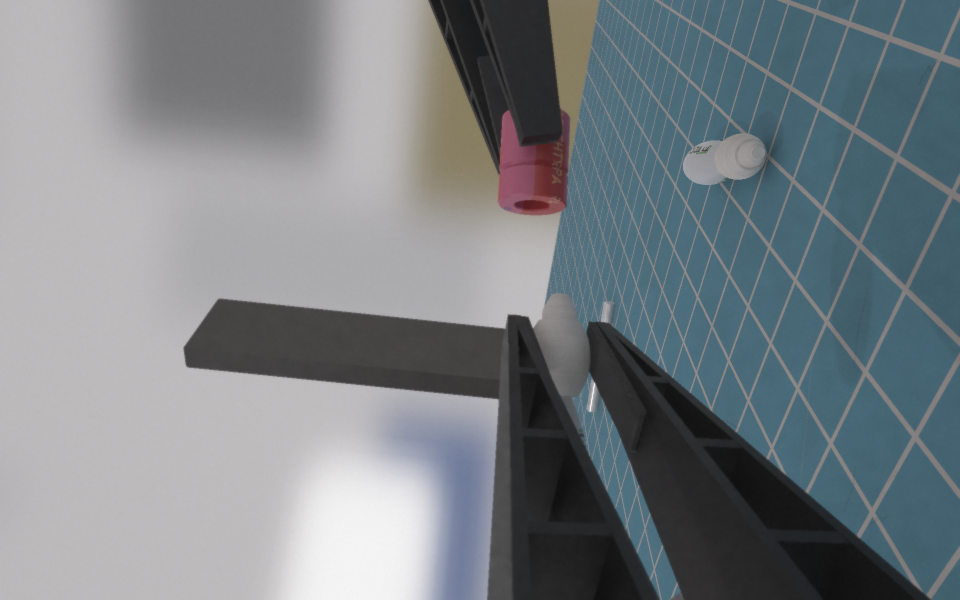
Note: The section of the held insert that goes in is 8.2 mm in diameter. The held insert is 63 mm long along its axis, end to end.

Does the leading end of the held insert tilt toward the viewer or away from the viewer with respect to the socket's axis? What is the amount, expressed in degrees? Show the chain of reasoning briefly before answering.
If it were straight, the held insert would be seen about 80° from end-on
It's seen about 80° from end-on
Its tail end leans 80 - 80 = 0°
Answer: 0°
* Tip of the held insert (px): (560, 295)
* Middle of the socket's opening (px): (532, 205)
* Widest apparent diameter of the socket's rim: 35 px
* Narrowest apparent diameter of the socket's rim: 10 px
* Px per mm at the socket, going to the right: 4.1
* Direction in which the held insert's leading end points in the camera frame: [0.06, -0.98, 0.16]
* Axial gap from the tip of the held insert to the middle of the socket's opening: 22.1 mm
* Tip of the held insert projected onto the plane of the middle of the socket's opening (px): (564, 205)
